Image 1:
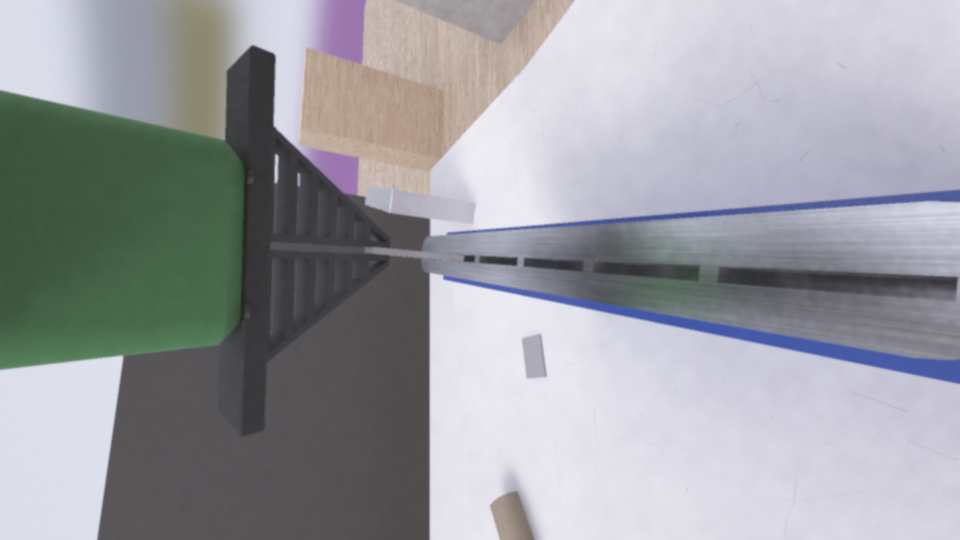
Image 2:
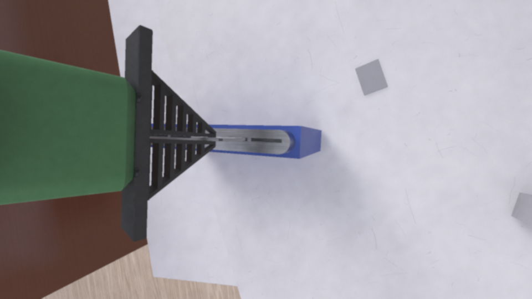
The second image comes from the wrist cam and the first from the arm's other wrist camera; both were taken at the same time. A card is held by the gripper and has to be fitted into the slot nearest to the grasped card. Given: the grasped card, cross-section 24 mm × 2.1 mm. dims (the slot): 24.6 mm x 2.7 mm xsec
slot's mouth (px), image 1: x=460, y=258
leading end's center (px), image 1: x=452, y=257
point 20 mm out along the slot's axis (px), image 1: x=411, y=253
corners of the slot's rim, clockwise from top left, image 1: x=448, y=254, x=475, y=255, x=474, y=262, x=448, y=260
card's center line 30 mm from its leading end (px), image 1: x=373, y=250
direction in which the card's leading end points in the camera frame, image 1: [0.91, 0.07, 0.41]
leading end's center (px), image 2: x=231, y=138
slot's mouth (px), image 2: x=233, y=138
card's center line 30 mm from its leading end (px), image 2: x=208, y=139
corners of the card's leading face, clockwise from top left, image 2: x=217, y=136, x=245, y=137, x=245, y=140, x=217, y=139
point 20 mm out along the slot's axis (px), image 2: x=218, y=139
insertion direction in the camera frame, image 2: [0.39, -0.05, 0.92]
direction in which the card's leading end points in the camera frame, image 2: [0.33, -0.06, 0.94]
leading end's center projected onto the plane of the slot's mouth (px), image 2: x=233, y=138
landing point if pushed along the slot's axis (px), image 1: x=460, y=258

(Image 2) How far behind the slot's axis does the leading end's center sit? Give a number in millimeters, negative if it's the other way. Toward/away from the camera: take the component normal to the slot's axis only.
0

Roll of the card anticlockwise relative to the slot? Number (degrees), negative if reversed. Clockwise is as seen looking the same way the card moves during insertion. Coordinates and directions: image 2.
0

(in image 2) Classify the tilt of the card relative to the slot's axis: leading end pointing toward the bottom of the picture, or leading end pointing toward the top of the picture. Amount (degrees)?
0°

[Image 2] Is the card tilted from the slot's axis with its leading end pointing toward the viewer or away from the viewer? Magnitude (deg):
away, 4°

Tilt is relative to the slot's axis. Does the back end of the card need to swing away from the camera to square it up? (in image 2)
Yes

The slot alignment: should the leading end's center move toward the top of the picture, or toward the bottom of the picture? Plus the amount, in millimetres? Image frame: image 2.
0 mm
